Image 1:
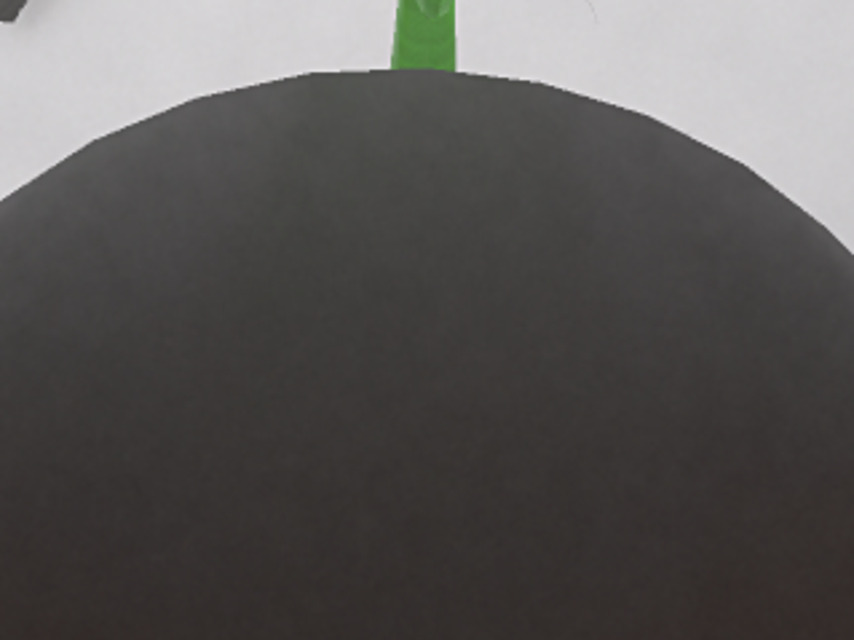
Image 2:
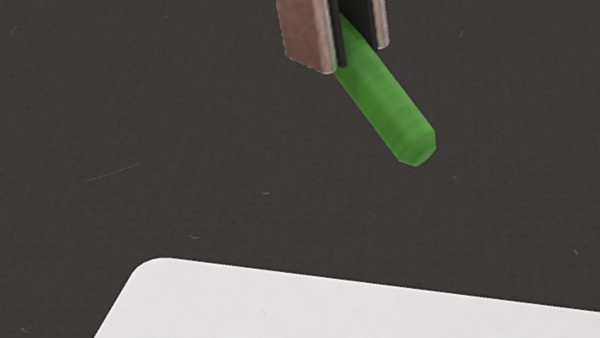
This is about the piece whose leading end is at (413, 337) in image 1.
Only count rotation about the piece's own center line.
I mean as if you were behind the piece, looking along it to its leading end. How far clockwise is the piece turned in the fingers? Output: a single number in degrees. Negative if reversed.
-5
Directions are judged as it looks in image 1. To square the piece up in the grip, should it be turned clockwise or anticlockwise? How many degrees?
5 degrees clockwise
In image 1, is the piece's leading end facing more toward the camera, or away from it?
Away
